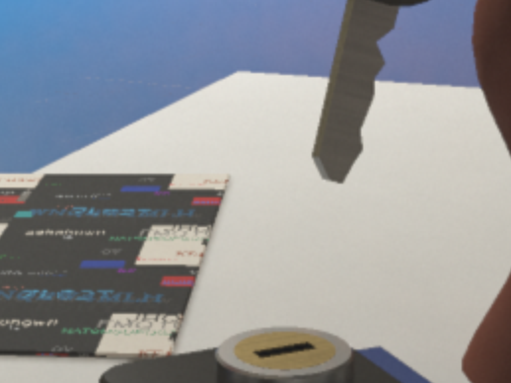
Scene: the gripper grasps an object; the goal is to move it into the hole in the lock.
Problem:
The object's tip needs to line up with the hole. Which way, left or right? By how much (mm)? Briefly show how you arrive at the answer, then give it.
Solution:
Tip at (332, 181), hole at (284, 350)
Gap along the axis ≈ 14.6 mm
Pushed straight in, it lands at (331, 274)
Its miss has a component of 46.1 px right
Scale that way ≈ 7.0 px/mm
Offset = 46.1 / 7.0 = 6.6 mm
Final answer: 6.6 mm left
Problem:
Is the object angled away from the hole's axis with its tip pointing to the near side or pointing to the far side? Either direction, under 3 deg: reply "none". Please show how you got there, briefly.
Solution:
If it were straight, the object would be seen about 74° from end-on
It's seen about 92° from end-on
Its top leans 92 - 74 = 18° to the far side, so its tip points to the near side
Final answer: Near side
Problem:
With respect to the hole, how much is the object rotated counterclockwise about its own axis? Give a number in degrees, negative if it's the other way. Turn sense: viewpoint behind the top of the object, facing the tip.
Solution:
2
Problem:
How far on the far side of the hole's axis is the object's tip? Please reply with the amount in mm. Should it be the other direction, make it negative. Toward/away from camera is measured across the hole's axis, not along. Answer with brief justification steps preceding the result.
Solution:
Tip at (332, 181), hole at (284, 350)
Gap along the axis ≈ 14.6 mm
Pushed straight in, it lands at (331, 274)
Its miss has a component of 76.0 px to the far side
Scale that way ≈ 2.41 px/mm
Offset = 76.0 / 2.41 = 31.5 mm
Final answer: 31.5
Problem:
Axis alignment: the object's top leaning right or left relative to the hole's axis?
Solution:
Right
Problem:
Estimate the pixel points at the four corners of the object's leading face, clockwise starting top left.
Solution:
(322, 179), (329, 180), (343, 183), (335, 182)
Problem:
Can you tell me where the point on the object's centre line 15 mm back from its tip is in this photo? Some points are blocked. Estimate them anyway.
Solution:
(355, 82)
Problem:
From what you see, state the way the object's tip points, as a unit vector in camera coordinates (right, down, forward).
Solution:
[-0.21, 0.97, 0.10]
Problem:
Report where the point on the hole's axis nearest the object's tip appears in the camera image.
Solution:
(284, 247)
